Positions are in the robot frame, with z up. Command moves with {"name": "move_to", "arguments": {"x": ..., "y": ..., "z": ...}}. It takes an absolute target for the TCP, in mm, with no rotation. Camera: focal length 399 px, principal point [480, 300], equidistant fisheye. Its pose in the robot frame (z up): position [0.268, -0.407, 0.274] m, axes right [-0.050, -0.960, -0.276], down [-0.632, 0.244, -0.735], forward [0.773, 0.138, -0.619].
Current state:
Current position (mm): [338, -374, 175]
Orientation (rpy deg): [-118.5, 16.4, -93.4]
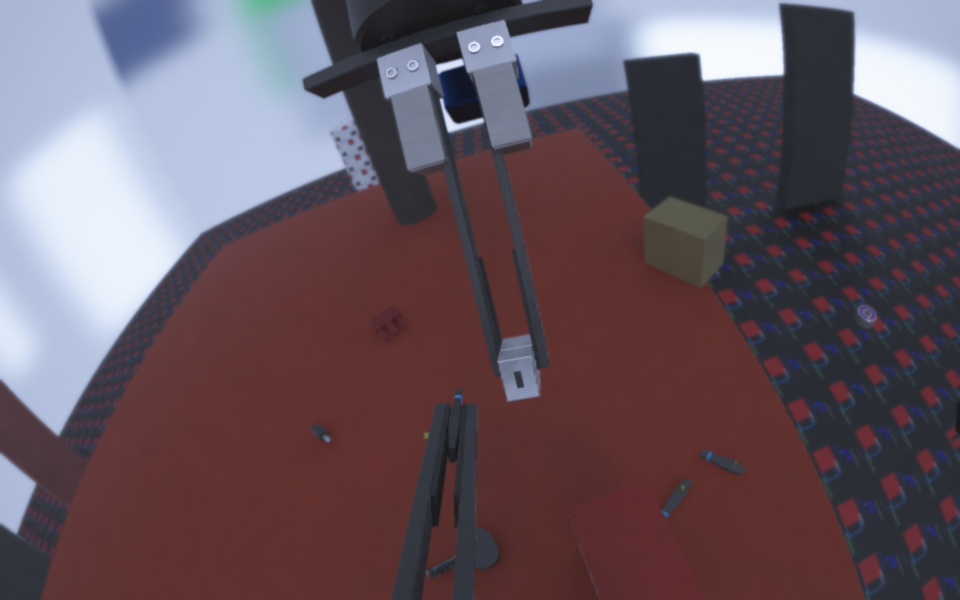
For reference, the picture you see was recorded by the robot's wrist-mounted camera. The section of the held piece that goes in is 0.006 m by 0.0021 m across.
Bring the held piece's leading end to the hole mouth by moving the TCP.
{"name": "move_to", "arguments": {"x": 340, "y": -395, "z": 174}}
